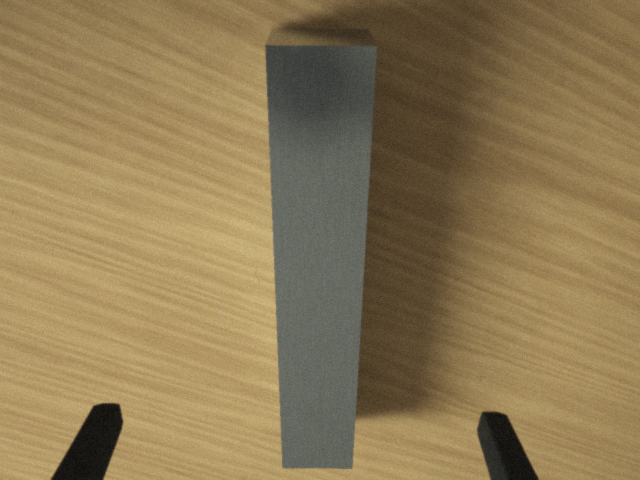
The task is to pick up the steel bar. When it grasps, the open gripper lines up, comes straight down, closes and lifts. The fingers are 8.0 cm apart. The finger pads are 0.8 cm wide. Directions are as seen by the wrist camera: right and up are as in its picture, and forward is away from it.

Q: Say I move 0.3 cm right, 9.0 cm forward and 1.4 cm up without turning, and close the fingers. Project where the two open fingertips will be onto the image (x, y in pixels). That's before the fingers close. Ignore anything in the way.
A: [213, 303] and [420, 309]

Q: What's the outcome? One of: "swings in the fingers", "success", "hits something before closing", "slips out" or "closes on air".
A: closes on air

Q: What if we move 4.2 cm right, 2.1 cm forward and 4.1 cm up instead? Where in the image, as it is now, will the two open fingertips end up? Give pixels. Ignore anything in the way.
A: [313, 232] and [615, 241]

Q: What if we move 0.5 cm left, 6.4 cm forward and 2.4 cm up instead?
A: [174, 284] and [409, 290]

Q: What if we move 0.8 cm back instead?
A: [108, 425] and [489, 433]

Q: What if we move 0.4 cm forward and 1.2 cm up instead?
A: [127, 354] and [474, 362]

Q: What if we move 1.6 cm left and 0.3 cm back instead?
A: [40, 418] and [408, 426]
